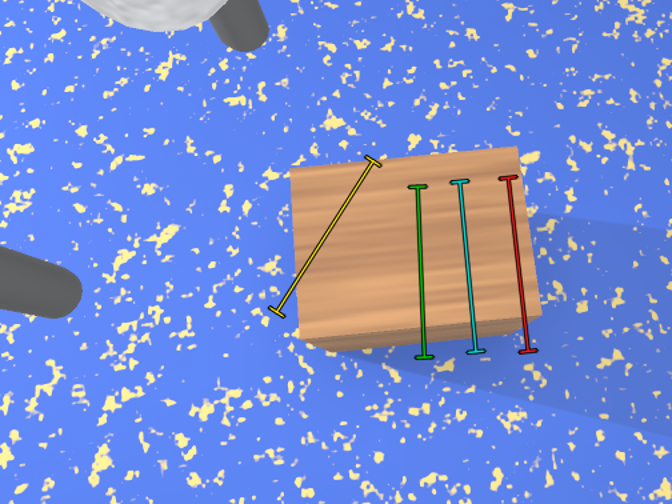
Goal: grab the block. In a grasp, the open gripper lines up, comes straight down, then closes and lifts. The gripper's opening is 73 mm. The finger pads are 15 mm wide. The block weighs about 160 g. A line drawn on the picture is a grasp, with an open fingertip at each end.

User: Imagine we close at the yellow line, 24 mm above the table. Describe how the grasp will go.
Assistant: It slips out as the fingers close.
